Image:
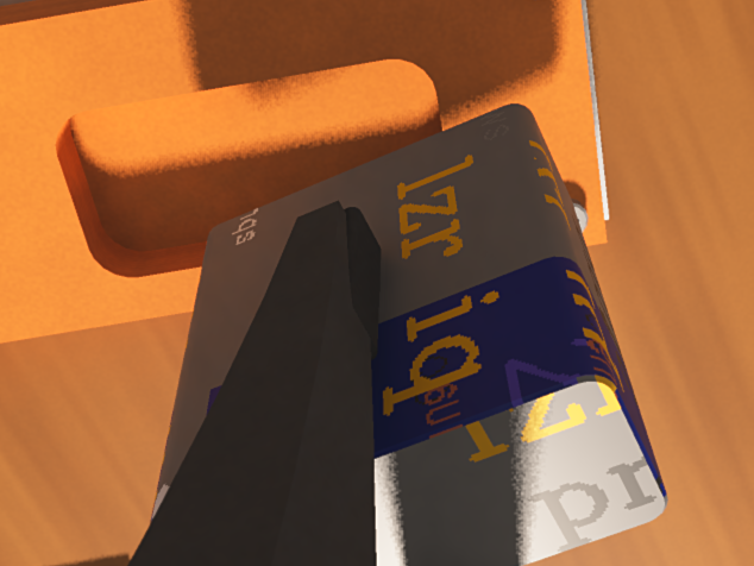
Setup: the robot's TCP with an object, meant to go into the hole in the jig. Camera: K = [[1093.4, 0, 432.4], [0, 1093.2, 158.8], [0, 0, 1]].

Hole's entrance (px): (258, 172)
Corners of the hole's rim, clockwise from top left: (44, 117), (429, 52), (458, 224), (100, 283)
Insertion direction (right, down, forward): [-0.05, -0.42, 0.91]
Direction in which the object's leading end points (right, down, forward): [-0.06, -0.50, 0.86]
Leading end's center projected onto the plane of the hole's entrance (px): (390, 190)
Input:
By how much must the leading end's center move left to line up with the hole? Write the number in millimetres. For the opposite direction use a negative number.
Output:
19
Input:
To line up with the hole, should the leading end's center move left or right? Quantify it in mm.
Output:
Left, 19 mm
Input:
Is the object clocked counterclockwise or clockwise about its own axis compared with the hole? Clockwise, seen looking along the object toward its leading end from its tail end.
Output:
Counterclockwise
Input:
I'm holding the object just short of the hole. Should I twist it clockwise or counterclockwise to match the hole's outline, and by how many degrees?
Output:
Clockwise, 15 degrees.
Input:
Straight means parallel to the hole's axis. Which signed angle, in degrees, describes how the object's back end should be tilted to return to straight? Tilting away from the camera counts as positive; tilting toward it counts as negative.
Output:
-5°
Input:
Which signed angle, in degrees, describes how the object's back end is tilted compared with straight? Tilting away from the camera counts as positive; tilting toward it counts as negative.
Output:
+5°
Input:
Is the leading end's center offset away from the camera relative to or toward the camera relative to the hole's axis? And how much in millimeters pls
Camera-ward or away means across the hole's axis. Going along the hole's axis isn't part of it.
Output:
Away, 1 mm
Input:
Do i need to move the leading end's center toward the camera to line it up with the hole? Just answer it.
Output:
Yes
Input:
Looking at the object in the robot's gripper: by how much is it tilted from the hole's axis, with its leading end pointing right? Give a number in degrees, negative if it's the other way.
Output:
-2
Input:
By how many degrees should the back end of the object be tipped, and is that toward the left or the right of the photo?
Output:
2°, toward the left.
